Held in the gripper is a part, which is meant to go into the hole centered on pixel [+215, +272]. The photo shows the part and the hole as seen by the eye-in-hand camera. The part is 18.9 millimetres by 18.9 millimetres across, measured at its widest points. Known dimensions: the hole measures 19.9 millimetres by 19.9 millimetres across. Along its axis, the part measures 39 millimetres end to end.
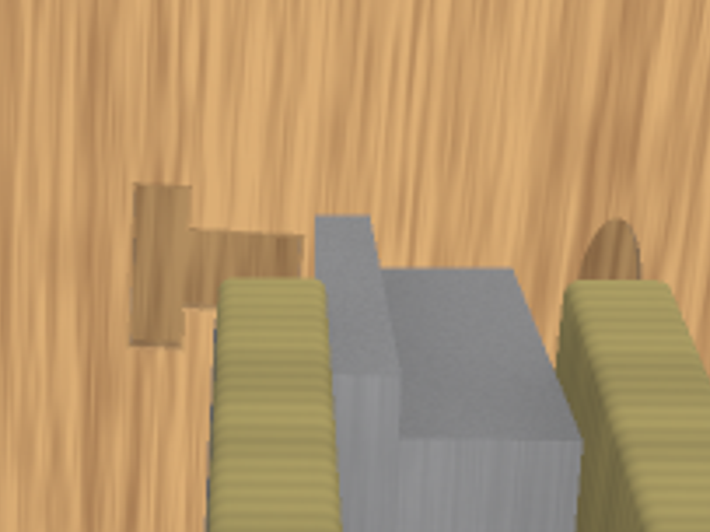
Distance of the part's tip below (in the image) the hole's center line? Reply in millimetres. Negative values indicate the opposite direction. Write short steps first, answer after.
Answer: Tip at (411, 310), hole at (215, 272)
Gap along the axis ≈ 41.0 mm
Pushed straight in, it lands at (379, 208)
Its miss has a component of 63.4 px up in the image
Scale that way ≈ 8.17 px/mm
Offset = 63.4 / 8.17 = 7.8 mm
Answer: -7.8
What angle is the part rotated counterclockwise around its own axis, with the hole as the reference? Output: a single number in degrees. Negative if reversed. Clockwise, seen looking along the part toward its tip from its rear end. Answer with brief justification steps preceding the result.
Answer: Across its tip, its midline runs from (313, 309) to (509, 310)
Matched to the hole, that would run from (313, 304) to (509, 315)
So it's rolled about 3° counterclockwise
Answer: 3
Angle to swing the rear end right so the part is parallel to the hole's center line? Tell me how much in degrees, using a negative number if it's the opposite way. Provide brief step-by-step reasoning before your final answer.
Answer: Tip at (411, 310)
30 mm back along its center line: (441, 441)
If it were straight, that would be at (445, 419)
The difference has a component of 3.0 px left
At about 12.47 px/mm, that's 3.0 / 12.47 = 0.2 mm
Its rear end leans asin(0.2 / 30) = 0° that way
Answer: 0
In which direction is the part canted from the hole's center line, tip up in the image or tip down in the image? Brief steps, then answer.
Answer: Tip at (411, 310)
30 mm back along its center line: (441, 441)
If it were straight, that would be at (445, 419)
The difference has a component of 22.1 px down in the image
At about 11.68 px/mm, that's 22.1 / 11.68 = 1.9 mm
Its rear end leans asin(1.9 / 30) = 4° that way, so its tip points up in the image
Answer: up
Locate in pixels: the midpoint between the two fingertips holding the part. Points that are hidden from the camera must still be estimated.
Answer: (435, 407)
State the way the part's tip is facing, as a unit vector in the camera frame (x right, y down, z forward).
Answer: [0.01, -0.39, 0.92]
